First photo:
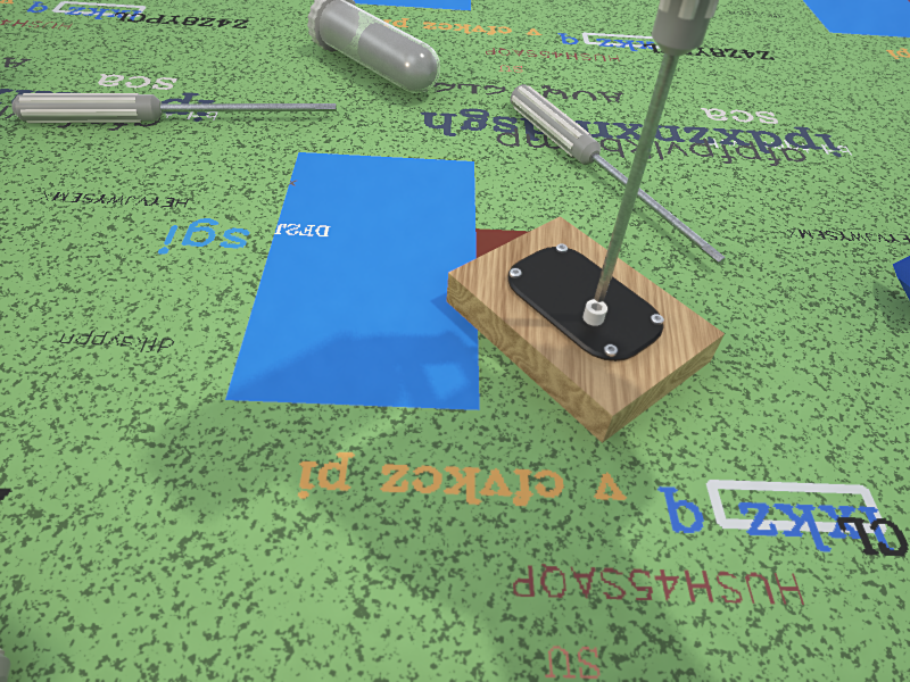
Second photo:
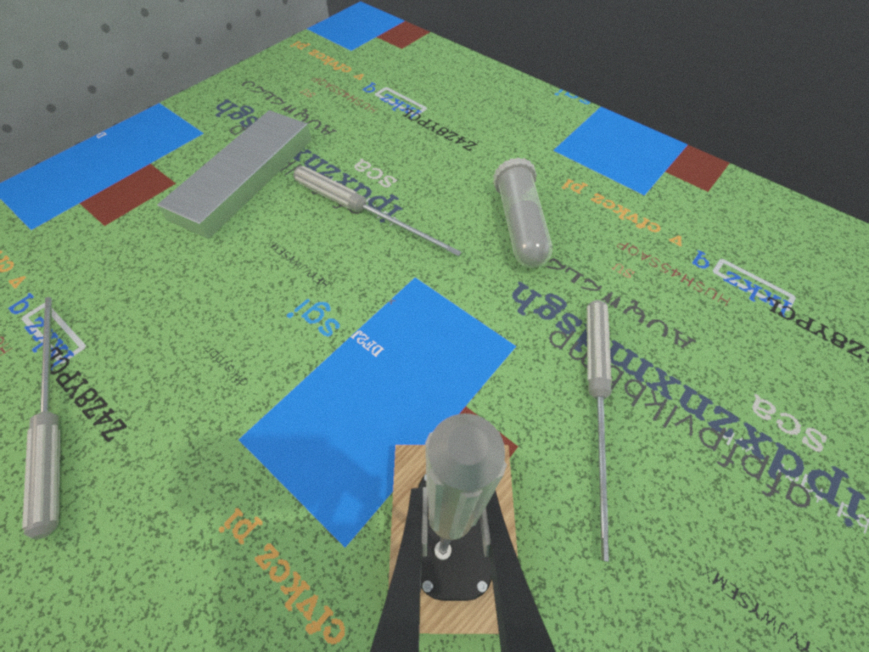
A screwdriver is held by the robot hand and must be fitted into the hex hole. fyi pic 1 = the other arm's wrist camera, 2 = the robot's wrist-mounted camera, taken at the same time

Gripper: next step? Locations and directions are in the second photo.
It's lined up and straight, so guide it straight in.
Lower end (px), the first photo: (599, 299)
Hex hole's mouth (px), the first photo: (596, 306)
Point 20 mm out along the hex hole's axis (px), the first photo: (610, 262)
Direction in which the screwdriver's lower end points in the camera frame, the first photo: [-0.06, 0.67, 0.74]
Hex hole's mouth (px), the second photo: (443, 549)
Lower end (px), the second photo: (443, 549)
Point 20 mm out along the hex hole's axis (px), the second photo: (444, 544)
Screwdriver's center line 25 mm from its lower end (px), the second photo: (444, 542)
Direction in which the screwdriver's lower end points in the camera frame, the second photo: [-0.01, 0.52, 0.85]
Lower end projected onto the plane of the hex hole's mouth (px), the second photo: (443, 549)
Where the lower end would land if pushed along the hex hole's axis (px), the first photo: (596, 306)
